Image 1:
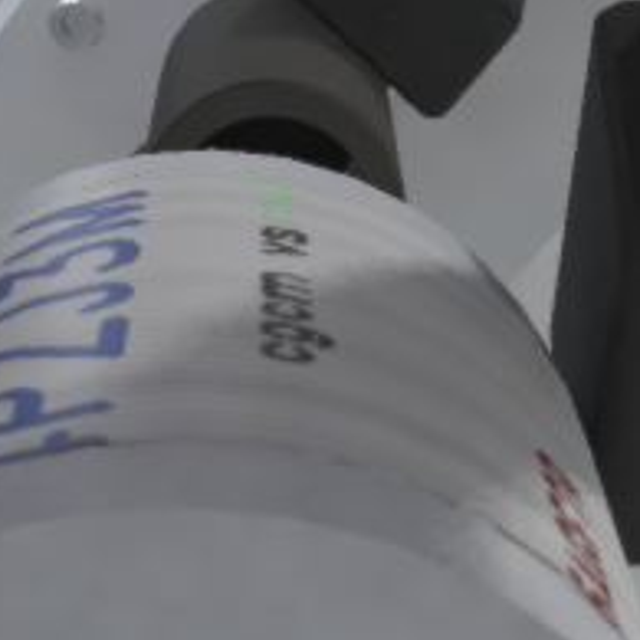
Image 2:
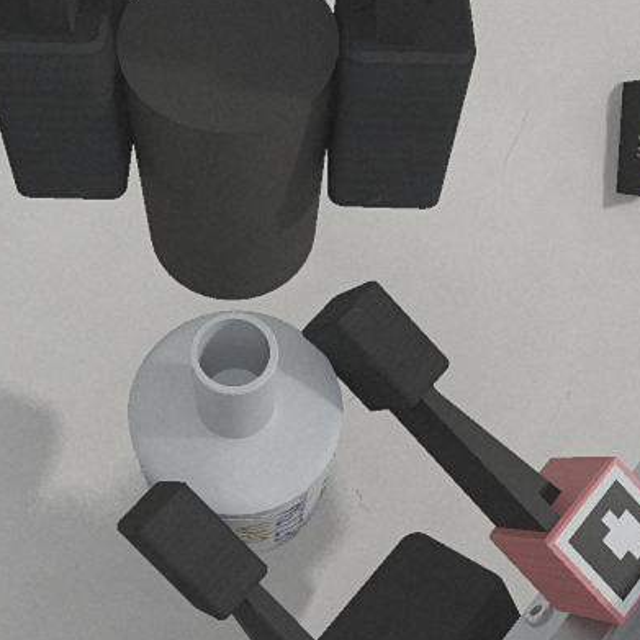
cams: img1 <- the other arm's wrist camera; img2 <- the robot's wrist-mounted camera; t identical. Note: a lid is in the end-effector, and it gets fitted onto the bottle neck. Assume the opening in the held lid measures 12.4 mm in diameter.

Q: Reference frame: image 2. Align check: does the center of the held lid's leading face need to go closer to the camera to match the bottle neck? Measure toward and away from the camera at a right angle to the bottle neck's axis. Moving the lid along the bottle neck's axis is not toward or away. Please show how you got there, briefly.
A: Image 2: leading end at (232, 227), bottle neck at (233, 352)
Image 1: leading end at (270, 222), bottle neck at (222, 345)
Let g be the gap along the axis, d the offset away from image 2's camera, and s the offset to the right in image 2
s ≈ 0.3 mm
In image 2 it looks 12.3 mm out along the axis: 0.38 g + 0.93 d = 12.3
In image 1 it looks 7.3 mm out along the axis: 0.35 g - 0.6 d + 0.72 s = 7.3
Solving: g = 25.2 mm, d = 2.9 mm
Answer: yes
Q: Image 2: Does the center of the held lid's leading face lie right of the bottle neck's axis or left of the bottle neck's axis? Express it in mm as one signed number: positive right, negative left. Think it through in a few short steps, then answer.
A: Leading end at (232, 227), bottle neck at (233, 352)
Gap along the axis ≈ 25.3 mm
Pushed straight on, it lands at (235, 329)
Its miss has a component of 2.6 px right
Scale that way ≈ 8.23 px/mm
Offset = 2.6 / 8.23 = 0.3 mm
Answer: 0.3
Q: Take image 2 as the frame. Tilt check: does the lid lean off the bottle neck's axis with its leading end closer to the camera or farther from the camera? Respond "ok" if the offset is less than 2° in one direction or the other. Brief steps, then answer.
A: If it were straight, the lid would be seen about 29° from end-on
It's seen about 30° from end-on
Its tail end leans 30 - 29 = 1° farther from the camera, so its leading end points closer to the camera
Answer: ok
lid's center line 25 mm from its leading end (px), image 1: (272, 112)
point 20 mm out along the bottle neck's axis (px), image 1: (228, 218)
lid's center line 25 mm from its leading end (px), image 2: (228, 62)
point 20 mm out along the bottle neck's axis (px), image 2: (231, 278)
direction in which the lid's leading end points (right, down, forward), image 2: [0.00, 0.39, 0.92]
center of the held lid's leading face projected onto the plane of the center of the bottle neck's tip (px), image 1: (271, 381)
